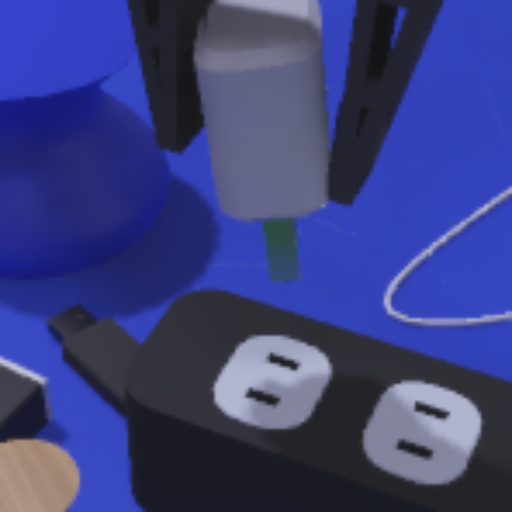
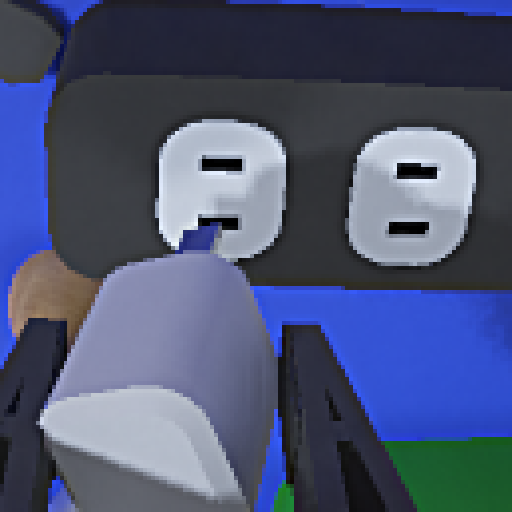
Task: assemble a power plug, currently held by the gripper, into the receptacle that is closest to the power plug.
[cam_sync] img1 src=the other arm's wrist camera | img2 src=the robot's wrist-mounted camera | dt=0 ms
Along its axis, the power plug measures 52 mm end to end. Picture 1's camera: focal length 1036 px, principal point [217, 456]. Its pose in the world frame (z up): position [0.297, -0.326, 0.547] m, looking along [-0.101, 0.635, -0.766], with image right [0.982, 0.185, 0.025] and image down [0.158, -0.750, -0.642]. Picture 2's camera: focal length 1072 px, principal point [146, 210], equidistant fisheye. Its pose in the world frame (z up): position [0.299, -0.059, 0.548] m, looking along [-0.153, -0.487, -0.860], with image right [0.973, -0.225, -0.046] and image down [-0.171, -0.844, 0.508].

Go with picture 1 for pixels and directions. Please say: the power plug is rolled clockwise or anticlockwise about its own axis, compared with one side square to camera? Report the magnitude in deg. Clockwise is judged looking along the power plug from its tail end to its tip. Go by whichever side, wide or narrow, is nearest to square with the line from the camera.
3.6° clockwise

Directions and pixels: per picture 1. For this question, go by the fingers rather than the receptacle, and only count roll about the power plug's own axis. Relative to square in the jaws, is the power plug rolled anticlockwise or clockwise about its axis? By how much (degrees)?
22.3° anticlockwise

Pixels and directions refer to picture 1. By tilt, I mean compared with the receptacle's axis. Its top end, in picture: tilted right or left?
left

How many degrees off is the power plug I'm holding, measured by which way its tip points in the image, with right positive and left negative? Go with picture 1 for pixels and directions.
10.0°

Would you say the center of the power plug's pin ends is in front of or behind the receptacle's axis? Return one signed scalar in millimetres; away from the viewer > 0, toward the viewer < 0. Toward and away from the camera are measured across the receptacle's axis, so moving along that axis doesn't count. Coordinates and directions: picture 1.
5

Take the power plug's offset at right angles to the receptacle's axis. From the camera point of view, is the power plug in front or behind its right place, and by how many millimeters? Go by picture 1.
Behind, 5 mm

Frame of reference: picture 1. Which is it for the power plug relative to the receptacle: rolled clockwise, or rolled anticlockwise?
Anticlockwise

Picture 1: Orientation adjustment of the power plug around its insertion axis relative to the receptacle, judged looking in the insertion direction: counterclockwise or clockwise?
clockwise

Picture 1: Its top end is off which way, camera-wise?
Away from the camera.

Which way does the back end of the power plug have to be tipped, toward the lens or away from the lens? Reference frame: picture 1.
Toward the lens
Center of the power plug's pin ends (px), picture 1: [285, 262]
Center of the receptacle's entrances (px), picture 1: [273, 379]
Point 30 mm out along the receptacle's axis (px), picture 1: [282, 279]
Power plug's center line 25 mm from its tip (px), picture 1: [273, 157]
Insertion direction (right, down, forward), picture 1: [-0.02, 0.64, 0.77]
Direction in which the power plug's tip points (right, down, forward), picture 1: [0.14, 0.69, 0.71]
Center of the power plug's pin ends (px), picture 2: [217, 262]
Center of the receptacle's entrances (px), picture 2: [221, 193]
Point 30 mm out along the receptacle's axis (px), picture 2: [223, 285]
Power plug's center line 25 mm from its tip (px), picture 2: [186, 357]
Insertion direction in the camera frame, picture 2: [0.05, -0.51, 0.86]
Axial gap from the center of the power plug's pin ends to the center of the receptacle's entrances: 31 mm
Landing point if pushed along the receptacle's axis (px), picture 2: [215, 171]
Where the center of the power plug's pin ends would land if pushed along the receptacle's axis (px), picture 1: [275, 364]
